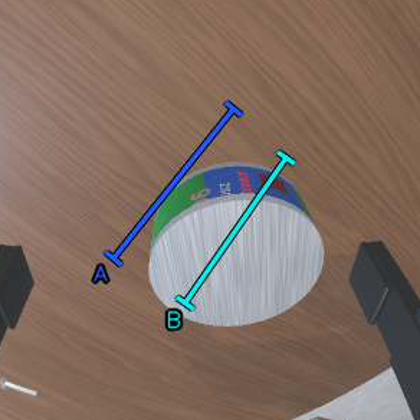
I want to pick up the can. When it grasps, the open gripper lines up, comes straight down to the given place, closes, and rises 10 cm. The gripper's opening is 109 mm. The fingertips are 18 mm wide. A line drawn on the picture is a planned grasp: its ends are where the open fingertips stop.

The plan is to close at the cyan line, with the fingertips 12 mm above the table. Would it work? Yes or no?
Yes
